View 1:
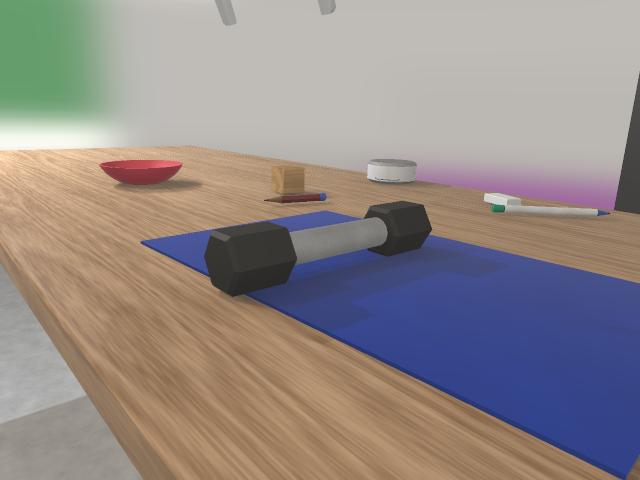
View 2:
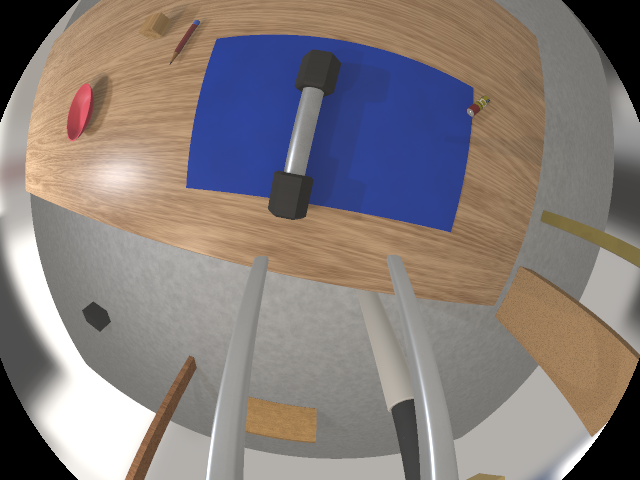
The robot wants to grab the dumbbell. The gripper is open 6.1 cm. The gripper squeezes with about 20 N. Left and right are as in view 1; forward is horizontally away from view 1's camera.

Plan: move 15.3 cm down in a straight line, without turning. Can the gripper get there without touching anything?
No.
